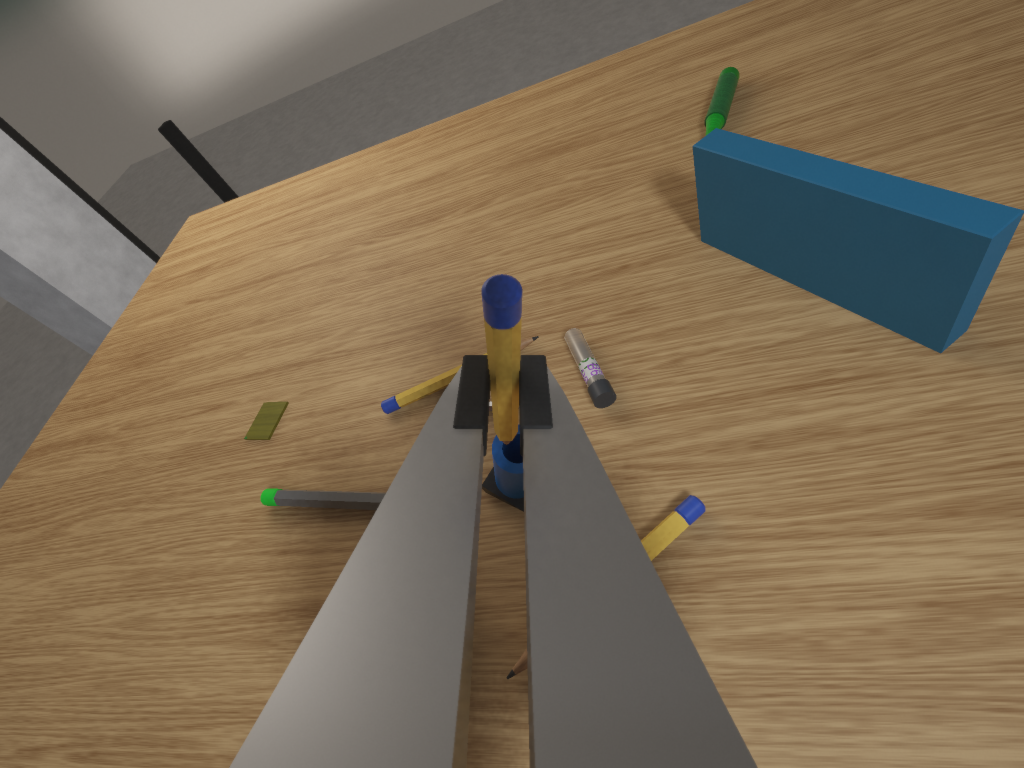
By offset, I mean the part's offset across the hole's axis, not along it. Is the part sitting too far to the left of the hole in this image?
Yes

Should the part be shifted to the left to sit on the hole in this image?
No

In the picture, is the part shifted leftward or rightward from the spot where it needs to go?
It's shifted leftward.
